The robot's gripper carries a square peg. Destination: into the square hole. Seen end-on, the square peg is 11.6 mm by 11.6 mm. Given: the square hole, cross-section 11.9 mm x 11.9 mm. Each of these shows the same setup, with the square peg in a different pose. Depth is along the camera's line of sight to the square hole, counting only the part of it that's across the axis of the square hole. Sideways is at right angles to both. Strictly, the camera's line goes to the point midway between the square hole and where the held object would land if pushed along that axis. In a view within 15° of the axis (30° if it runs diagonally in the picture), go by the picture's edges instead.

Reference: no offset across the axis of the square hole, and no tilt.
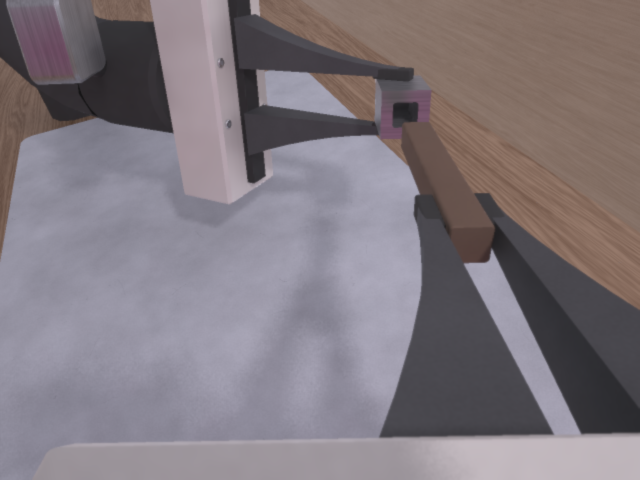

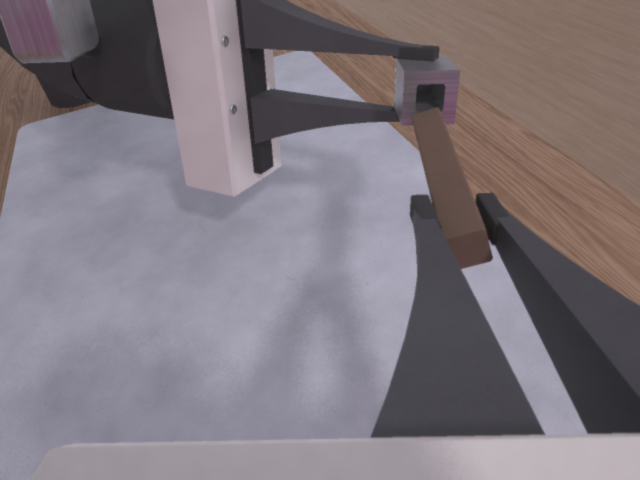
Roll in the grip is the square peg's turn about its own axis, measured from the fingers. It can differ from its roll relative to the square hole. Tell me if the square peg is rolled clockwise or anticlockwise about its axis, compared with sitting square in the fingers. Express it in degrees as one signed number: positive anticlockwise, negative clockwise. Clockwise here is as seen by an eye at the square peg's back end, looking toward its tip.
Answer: 20
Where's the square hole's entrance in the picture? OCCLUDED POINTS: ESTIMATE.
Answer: (430, 98)
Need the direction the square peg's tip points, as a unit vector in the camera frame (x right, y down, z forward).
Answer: [0.06, -0.56, 0.83]

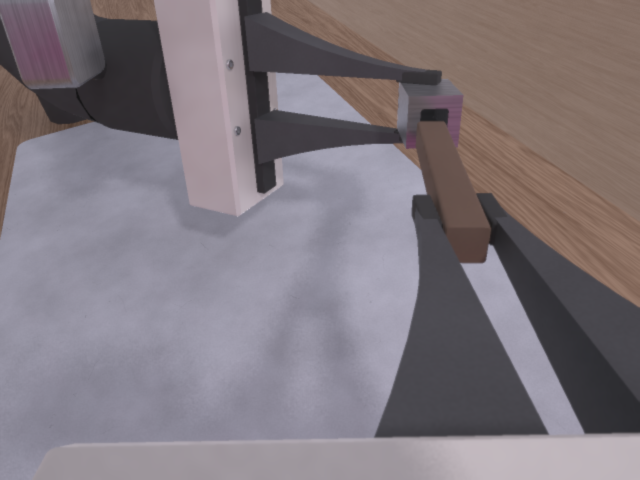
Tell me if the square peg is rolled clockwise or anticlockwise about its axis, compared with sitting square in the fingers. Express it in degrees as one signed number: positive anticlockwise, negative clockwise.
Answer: 0
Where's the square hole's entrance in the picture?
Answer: (433, 122)
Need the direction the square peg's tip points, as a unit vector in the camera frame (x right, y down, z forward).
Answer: [0.08, -0.50, 0.86]

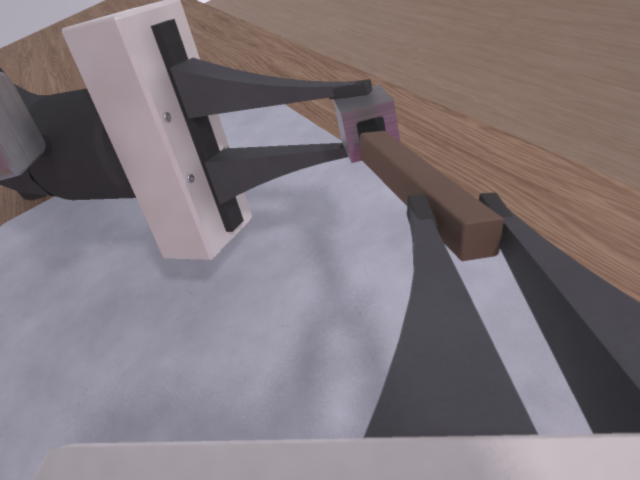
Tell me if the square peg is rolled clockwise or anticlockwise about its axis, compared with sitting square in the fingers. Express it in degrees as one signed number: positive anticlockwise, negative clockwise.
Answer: 0
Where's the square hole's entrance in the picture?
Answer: (372, 132)
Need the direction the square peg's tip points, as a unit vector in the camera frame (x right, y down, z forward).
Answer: [-0.23, -0.44, 0.87]

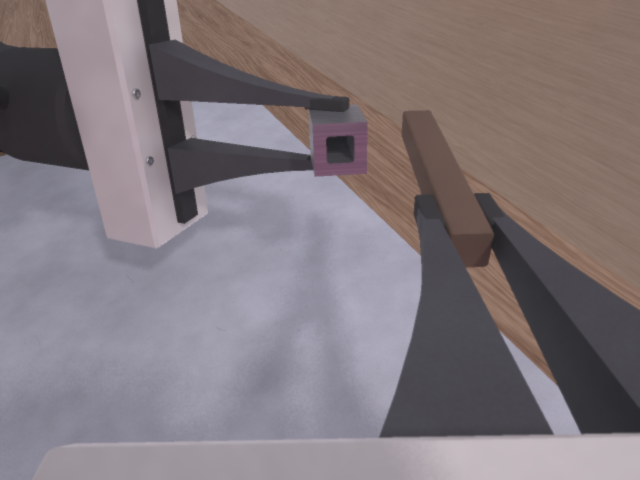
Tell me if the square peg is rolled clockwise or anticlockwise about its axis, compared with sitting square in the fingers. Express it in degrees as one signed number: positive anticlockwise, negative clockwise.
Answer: 0
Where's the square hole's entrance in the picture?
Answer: (340, 149)
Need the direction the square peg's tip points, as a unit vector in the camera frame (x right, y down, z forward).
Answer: [0.00, -0.56, 0.83]

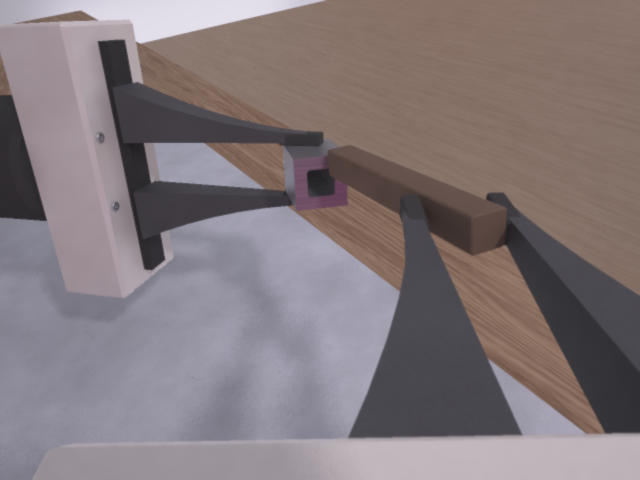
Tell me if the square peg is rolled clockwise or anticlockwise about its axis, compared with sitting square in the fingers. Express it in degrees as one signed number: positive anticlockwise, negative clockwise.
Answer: 4
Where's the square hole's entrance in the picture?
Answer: (321, 182)
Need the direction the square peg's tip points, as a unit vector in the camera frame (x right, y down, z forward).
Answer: [-0.40, -0.34, 0.85]

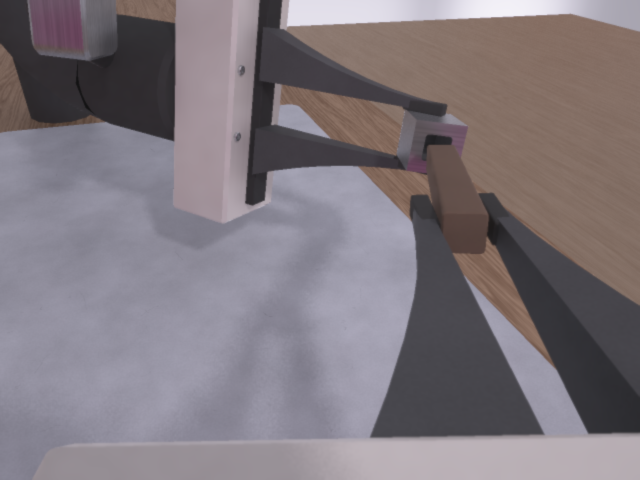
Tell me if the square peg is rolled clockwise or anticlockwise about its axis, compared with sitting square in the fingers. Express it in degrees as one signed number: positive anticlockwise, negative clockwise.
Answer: 0
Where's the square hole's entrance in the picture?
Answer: (436, 148)
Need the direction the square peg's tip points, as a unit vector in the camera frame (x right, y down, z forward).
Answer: [0.15, -0.36, 0.92]

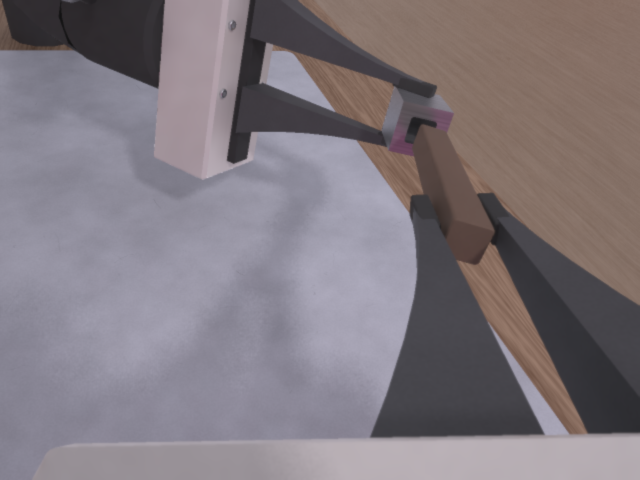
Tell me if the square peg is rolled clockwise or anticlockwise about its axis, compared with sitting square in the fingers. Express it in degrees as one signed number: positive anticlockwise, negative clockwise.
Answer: -17
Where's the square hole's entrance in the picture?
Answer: (420, 132)
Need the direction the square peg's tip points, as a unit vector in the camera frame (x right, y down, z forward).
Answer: [0.08, -0.47, 0.88]
